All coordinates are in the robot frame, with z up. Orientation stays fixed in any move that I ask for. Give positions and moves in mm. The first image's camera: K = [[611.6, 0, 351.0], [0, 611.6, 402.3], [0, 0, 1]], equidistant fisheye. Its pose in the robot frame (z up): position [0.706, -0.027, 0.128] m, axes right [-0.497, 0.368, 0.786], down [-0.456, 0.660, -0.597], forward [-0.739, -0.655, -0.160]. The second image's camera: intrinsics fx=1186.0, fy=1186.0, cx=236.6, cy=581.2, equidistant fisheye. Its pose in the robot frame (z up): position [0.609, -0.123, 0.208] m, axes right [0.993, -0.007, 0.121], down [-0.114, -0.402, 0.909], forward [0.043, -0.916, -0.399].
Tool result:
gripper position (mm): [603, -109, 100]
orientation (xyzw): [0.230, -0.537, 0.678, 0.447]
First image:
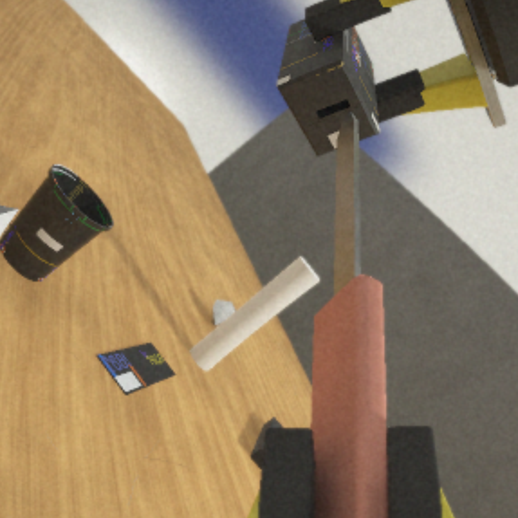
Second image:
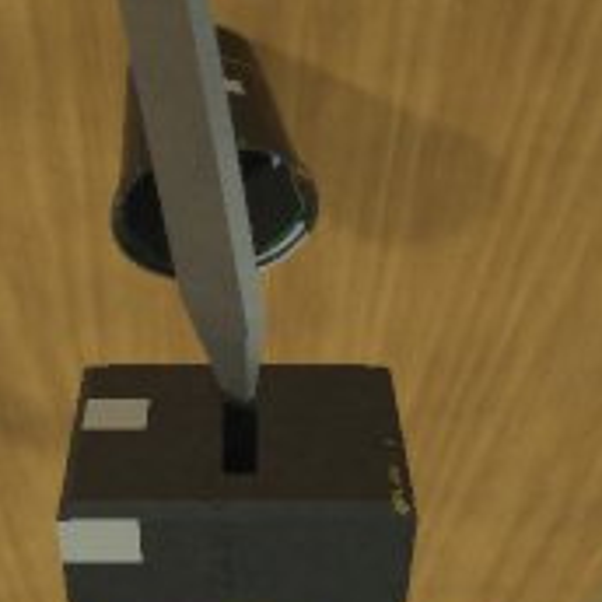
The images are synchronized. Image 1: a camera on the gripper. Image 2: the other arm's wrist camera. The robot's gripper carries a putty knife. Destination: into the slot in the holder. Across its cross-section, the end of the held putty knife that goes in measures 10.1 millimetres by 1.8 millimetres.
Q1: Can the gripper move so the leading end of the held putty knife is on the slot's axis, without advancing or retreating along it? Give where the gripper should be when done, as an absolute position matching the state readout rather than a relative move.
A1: [604, -111, 95]
